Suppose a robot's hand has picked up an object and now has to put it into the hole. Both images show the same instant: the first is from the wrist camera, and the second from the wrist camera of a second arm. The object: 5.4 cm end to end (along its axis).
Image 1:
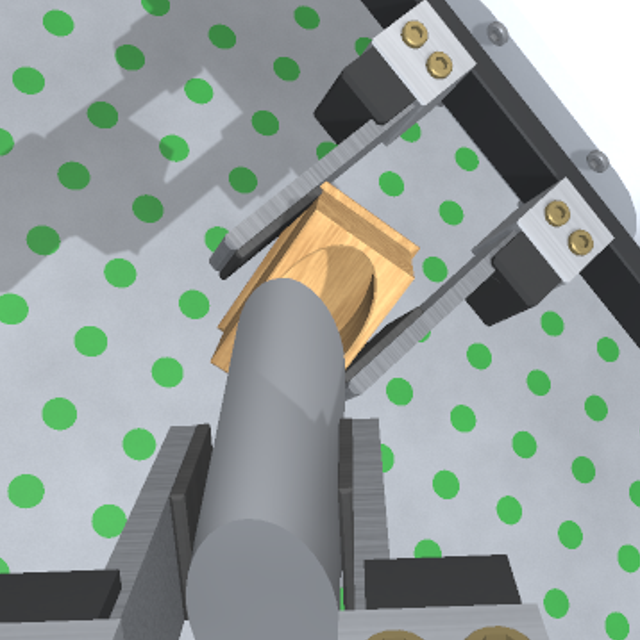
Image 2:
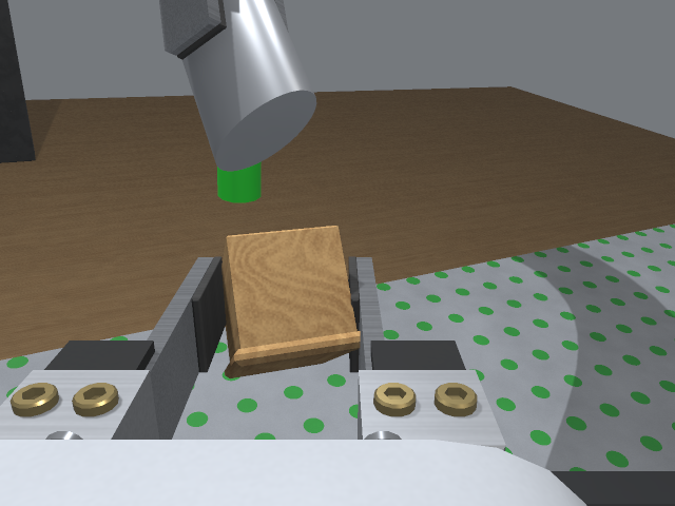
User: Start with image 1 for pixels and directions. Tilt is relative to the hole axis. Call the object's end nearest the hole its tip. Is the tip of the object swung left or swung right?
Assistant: It's swung left.

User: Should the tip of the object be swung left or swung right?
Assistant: It should be swung right.

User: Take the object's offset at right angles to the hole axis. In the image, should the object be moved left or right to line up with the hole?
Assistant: Right

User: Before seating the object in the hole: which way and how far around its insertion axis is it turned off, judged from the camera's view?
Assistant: counterclockwise 39°

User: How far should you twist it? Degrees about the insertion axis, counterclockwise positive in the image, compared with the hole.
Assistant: -39

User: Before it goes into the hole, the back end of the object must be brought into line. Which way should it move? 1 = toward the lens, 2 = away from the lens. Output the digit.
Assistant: 1

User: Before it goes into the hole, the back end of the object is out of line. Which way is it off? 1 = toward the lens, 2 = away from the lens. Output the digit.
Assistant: 2

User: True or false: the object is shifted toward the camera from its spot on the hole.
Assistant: True
